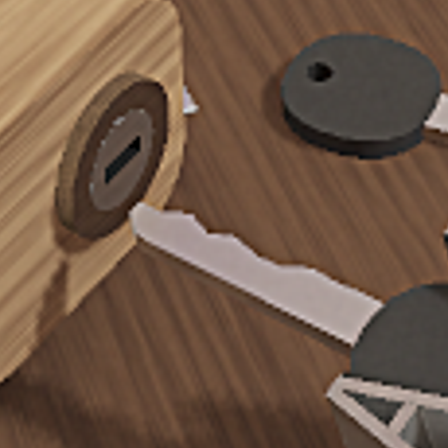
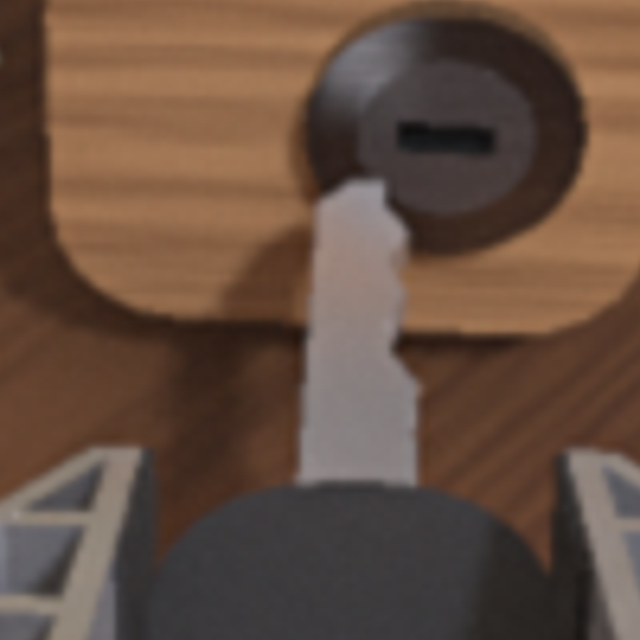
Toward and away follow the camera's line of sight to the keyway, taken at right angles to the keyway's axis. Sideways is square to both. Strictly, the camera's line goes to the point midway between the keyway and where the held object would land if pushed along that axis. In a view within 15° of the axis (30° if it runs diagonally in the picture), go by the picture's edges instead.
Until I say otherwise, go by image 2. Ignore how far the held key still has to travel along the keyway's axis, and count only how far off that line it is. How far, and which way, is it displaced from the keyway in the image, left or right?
5.5 mm left

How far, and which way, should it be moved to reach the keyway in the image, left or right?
5.5 mm right

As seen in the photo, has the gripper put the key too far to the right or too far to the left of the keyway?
It has put it too far to the left.

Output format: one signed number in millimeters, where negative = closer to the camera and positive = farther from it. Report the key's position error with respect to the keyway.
1.0
